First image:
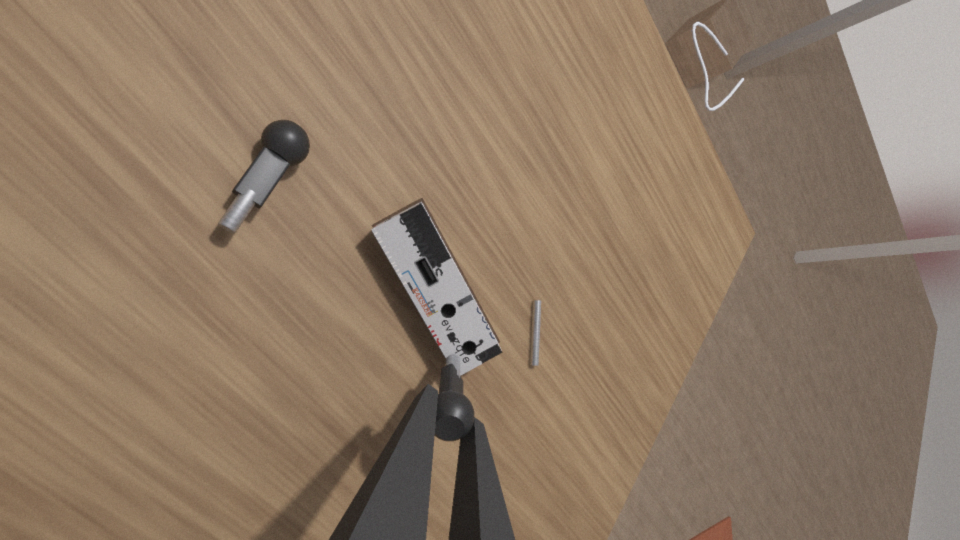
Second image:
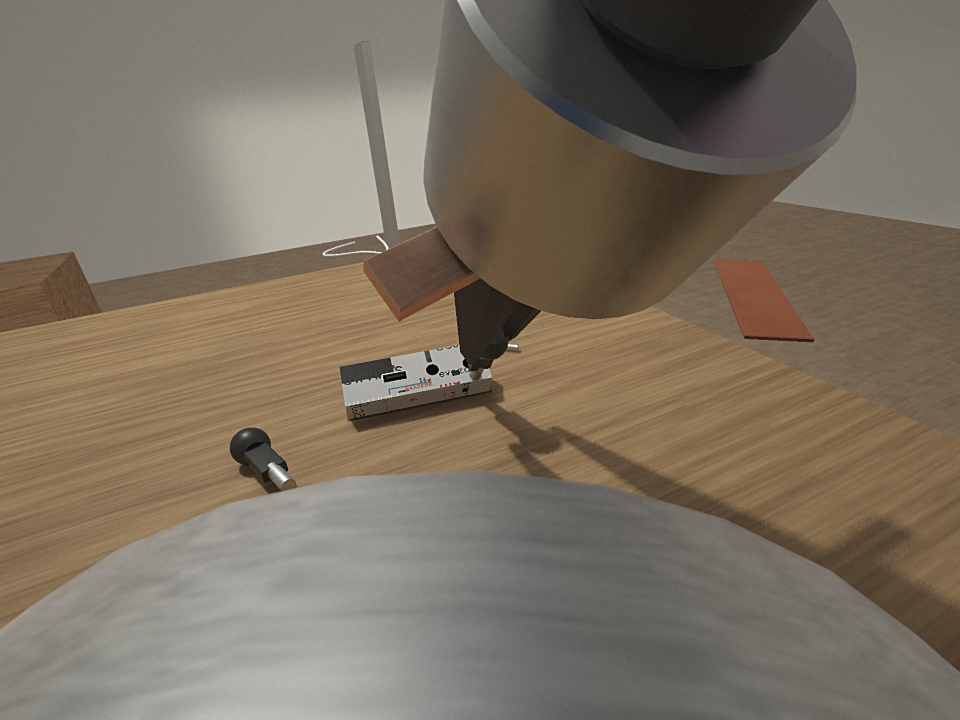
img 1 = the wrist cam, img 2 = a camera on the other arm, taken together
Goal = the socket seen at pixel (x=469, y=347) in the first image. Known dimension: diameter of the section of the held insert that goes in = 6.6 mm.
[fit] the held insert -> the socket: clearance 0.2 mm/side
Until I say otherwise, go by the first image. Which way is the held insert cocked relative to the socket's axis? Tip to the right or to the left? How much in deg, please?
right, 7 degrees
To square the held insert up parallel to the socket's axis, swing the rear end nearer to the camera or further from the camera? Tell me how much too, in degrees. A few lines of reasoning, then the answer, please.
Tip at (453,360)
30 mm back along its center line: (451,398)
If it were straight, that would be at (458,389)
The difference has a component of 6.7 px further from the camera
At about 2.35 px/mm, that's 6.7 / 2.35 = 2.9 mm
Its rear end leans asin(2.9 / 30) = 6° that way, so its tip points nearer to the camera
=> nearer, 6 degrees
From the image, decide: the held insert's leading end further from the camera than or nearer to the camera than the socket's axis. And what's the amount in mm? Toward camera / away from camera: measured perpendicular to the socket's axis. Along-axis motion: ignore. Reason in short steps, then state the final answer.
The first image: tip at (453,360), socket at (469,347)
The second image: tip at (474,374), socket at (468,362)
Let g be the gap along the axis, d the offset away from the first image's camera, and s the offset to the right in the first image
s ≈ -8.4 mm
In the first image it looks 3.3 mm out along the axis: 0.37 g + 0.93 d + 0.05 s = 3.3
In the second image it looks -6.0 mm out along the axis: 0.52 g + 0.07 d + 0.85 s = -6.0
Solving: g = 1.7 mm, d = 3.3 mm
=> further, 3.3 mm
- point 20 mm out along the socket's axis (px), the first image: (474,365)
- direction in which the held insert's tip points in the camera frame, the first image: [-0.03, -0.31, 0.95]
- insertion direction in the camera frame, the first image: [-0.13, -0.19, 0.97]
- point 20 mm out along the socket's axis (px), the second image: (471,342)
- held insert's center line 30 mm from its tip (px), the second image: (484,351)
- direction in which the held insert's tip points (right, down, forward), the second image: [-0.17, 0.41, 0.90]
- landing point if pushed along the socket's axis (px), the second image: (474,376)
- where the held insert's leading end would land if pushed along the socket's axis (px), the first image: (453,358)
